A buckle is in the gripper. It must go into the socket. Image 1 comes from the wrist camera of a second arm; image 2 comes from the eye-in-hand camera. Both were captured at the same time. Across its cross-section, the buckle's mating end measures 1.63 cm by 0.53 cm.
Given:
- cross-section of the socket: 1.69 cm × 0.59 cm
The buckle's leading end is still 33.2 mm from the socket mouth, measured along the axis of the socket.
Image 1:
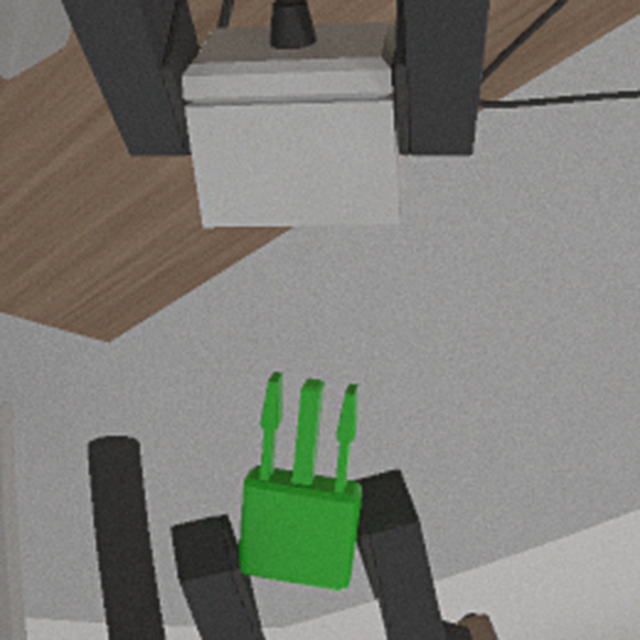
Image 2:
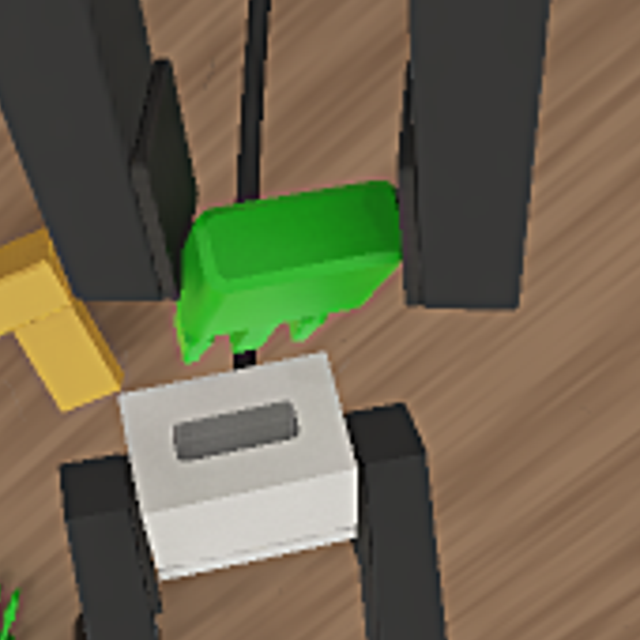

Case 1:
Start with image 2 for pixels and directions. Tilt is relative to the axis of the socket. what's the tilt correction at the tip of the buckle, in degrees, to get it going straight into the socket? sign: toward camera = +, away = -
+18°

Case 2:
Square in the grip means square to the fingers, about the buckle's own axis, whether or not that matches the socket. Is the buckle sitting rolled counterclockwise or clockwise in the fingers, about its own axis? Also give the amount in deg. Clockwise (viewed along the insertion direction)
17 degrees counterclockwise

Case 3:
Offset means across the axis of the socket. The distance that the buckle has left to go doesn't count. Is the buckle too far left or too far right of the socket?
right

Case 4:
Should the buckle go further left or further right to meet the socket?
left

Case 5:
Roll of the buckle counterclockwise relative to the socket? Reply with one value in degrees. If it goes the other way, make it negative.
3

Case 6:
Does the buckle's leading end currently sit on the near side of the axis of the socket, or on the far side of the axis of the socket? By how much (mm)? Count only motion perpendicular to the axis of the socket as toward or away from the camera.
3.9 mm to the near side

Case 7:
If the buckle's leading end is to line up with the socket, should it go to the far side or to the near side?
far side

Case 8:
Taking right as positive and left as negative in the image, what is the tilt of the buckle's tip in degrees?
-11°

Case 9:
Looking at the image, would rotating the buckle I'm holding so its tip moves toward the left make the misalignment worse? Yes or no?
Yes

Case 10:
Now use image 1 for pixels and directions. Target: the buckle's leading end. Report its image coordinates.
(313,383)

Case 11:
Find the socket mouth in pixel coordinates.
(307,196)

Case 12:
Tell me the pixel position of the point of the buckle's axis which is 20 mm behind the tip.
(302,488)

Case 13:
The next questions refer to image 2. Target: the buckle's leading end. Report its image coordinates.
(240,329)

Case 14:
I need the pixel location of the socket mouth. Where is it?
(235,431)

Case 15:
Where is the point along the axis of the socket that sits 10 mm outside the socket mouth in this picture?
(230,396)

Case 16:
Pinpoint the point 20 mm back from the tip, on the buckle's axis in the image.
(272,283)

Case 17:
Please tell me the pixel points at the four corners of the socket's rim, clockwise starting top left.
(170,425), (291,399), (301,437), (178,463)

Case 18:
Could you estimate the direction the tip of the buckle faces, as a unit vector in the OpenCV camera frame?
[-0.33, 0.23, 0.92]

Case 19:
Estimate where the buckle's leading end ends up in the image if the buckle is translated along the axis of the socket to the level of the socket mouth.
(254,454)

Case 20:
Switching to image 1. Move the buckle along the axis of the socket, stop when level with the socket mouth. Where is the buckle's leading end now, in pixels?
(292,209)
